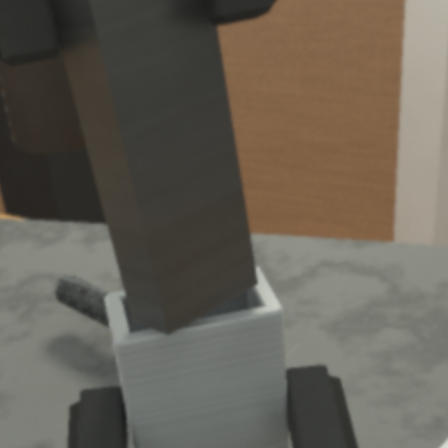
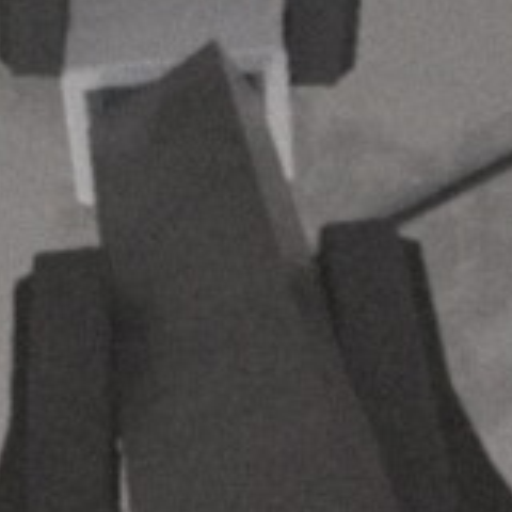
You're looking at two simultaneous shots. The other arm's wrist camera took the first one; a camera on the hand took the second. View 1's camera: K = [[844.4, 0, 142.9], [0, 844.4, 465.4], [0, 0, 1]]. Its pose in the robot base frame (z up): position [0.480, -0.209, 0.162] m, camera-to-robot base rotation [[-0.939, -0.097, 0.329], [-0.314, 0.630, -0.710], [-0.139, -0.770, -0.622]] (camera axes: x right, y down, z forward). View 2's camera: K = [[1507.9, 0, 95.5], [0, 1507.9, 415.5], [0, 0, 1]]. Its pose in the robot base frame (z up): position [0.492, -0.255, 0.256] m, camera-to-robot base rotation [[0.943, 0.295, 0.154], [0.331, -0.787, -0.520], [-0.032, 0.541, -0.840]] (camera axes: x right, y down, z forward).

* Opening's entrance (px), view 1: (189, 301)
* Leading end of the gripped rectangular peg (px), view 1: (195, 302)
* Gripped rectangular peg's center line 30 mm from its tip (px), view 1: (148, 77)
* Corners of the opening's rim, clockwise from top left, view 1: (120, 297), (245, 272), (263, 305), (129, 332)
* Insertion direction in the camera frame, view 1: [0.15, 0.77, 0.62]
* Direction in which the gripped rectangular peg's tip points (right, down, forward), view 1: [0.22, 0.79, 0.57]
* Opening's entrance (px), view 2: (179, 128)
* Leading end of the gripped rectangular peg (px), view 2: (172, 113)
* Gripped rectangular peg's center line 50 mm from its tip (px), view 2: (232, 382)
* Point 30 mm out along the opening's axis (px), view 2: (186, 255)
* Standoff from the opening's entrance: 0.8 mm
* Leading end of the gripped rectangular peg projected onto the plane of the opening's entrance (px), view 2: (172, 110)
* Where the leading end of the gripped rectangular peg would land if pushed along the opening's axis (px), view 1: (195, 307)

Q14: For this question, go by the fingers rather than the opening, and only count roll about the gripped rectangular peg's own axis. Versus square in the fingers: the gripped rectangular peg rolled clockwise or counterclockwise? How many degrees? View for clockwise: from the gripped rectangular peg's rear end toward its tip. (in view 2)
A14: Counterclockwise, 30°

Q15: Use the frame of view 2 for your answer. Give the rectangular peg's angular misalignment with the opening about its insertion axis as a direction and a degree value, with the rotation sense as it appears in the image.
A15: anticlockwise 30 deg

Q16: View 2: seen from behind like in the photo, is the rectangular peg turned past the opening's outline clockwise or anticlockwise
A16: anticlockwise

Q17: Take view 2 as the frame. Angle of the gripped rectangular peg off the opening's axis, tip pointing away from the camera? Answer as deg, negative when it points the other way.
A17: -4

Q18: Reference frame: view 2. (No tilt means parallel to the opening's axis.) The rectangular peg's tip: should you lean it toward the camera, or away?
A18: away

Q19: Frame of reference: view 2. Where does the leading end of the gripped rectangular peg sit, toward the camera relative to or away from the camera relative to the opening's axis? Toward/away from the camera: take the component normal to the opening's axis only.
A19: Toward

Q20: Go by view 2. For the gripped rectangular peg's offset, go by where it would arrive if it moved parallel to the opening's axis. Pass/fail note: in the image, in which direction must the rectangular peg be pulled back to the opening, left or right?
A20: Right

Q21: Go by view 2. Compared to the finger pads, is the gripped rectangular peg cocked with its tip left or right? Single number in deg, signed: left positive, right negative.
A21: 4

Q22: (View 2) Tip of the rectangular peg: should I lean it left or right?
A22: Right.

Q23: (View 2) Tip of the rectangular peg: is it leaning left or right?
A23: Left.

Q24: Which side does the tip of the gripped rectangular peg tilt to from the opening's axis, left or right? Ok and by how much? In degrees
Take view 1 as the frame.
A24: Right, 4°

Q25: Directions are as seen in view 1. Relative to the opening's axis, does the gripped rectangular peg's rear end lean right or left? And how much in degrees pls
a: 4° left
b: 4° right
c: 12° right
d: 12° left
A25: a
